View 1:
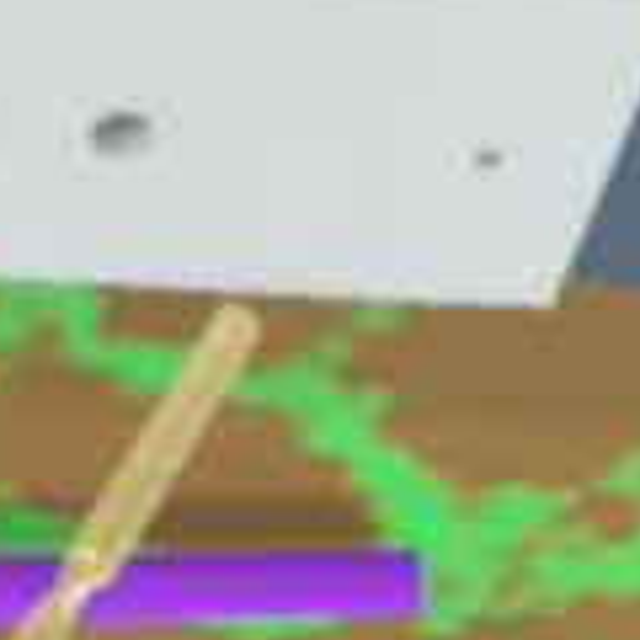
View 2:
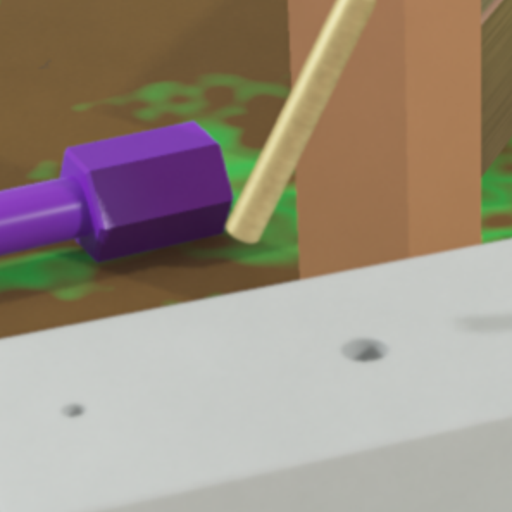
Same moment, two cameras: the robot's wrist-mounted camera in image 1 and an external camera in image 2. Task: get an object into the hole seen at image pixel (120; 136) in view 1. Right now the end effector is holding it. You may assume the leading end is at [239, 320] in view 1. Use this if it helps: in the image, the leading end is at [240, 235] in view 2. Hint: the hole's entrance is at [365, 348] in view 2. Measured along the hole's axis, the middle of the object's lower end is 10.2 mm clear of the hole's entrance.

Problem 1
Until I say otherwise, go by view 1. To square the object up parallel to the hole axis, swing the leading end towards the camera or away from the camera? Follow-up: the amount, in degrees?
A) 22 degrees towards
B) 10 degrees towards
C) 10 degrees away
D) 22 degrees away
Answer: B
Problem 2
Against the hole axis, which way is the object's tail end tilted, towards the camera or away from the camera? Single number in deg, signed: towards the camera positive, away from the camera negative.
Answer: 10
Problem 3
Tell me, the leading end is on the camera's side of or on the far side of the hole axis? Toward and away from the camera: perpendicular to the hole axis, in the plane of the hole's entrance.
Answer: far side
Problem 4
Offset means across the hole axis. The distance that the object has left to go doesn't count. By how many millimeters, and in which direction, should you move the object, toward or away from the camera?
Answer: 10 mm toward the camera
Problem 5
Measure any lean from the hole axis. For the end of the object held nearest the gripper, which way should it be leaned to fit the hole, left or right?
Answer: right
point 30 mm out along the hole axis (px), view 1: [157, 469]
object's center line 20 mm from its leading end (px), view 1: [123, 510]
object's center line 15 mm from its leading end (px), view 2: [310, 94]
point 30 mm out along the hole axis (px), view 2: [356, 53]
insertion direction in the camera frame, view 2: [-0.05, 0.86, 0.52]
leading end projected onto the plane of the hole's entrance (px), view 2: [246, 331]
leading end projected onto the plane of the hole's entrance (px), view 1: [223, 218]
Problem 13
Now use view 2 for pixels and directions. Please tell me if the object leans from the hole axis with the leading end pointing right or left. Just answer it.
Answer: left
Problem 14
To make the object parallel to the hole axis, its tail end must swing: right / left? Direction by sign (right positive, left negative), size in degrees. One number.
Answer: -27
